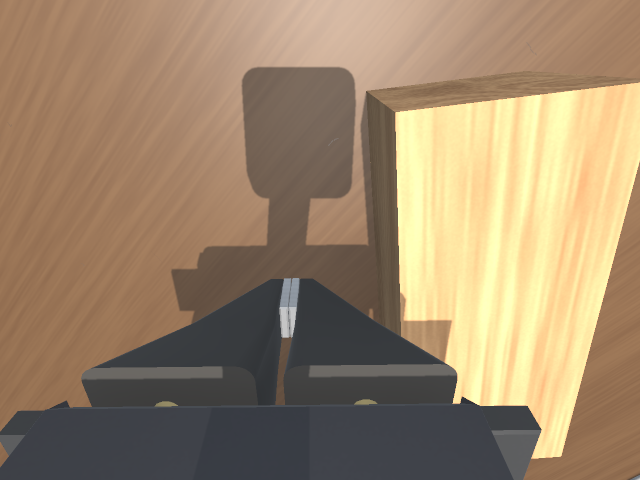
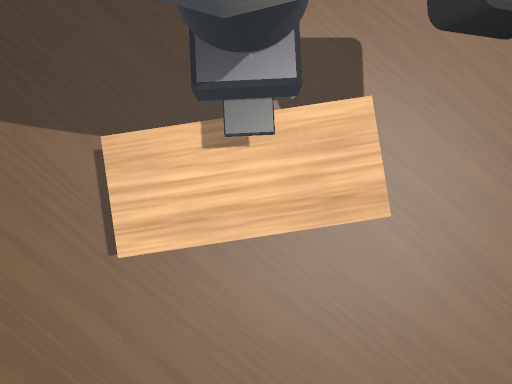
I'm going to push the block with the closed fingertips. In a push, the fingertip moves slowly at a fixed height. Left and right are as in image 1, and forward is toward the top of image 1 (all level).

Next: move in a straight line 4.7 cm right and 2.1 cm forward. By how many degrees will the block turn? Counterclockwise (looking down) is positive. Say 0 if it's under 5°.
-26

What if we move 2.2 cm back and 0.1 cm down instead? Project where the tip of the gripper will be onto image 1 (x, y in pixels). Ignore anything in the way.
(294, 341)

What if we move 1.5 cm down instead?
(295, 269)

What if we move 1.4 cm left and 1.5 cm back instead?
(254, 328)

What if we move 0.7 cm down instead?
(293, 280)

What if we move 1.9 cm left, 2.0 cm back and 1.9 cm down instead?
(248, 306)

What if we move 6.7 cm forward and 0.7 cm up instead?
(281, 69)

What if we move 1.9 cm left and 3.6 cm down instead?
(252, 242)
